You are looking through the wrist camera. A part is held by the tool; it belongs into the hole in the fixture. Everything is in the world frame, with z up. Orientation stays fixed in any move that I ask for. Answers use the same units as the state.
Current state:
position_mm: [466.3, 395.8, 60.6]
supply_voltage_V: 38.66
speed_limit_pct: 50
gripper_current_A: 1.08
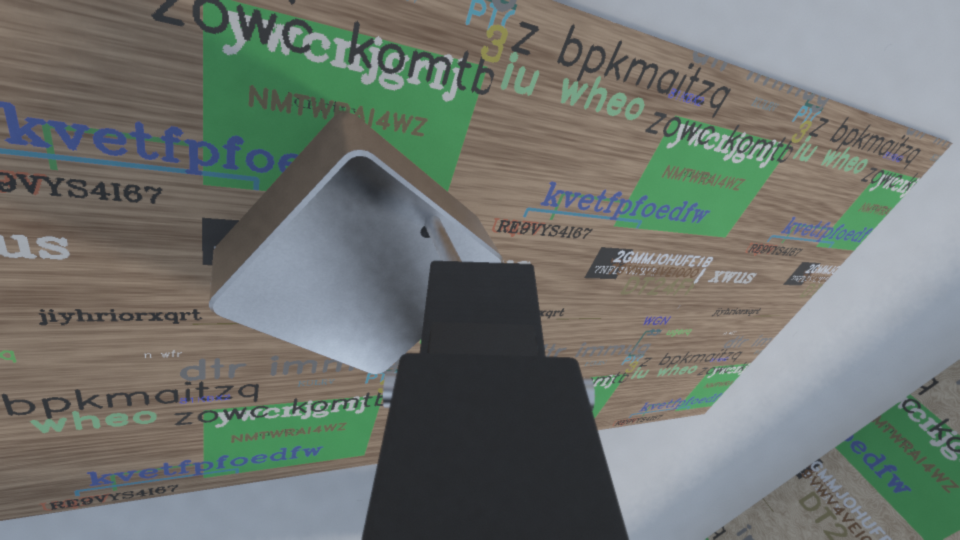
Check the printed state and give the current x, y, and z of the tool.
[466.3, 395.8, 60.6]

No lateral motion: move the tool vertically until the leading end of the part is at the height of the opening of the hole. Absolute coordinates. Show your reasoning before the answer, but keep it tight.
Now at [466.3, 395.8, 60.6]
Move by [0.0, 0.0, -0.2]
x: 466.3 + 0.0 = 466.3
y: 395.8 + 0.0 = 395.8
z: 60.6 - 0.2 = 60.4
Answer: [466.3, 395.8, 60.4]
